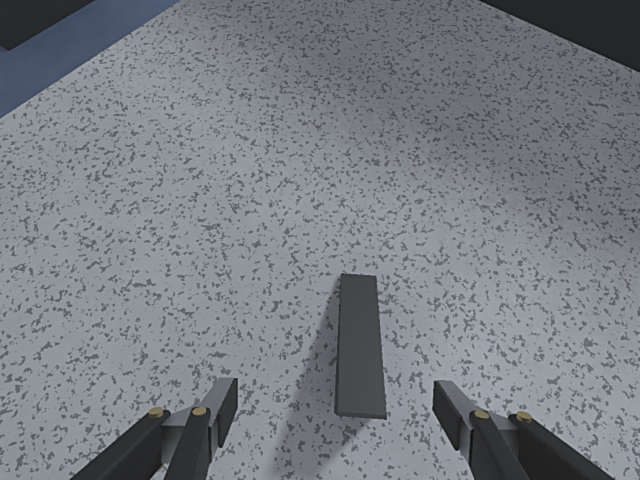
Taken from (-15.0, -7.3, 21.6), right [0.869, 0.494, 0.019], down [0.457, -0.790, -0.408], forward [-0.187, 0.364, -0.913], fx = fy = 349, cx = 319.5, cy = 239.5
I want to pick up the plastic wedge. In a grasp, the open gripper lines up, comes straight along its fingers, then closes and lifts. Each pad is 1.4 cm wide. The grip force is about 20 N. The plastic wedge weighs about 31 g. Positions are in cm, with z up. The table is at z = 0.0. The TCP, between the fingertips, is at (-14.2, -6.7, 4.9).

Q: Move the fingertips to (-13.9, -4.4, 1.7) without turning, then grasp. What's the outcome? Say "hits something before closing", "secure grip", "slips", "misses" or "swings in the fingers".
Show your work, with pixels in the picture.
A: Open fingertips: (279, 355) and (435, 357)
Their height above the table: 1.7 cm
Way in: clear.
The fingers overlap it by 1.8 cm from their tips.
Width at the pads: 2.3 cm
Once gripped, the pads press on it head-on.
Weight: about 31 g
Center of mass: (358, 357)
The pads can hold that.
Answer: secure grip
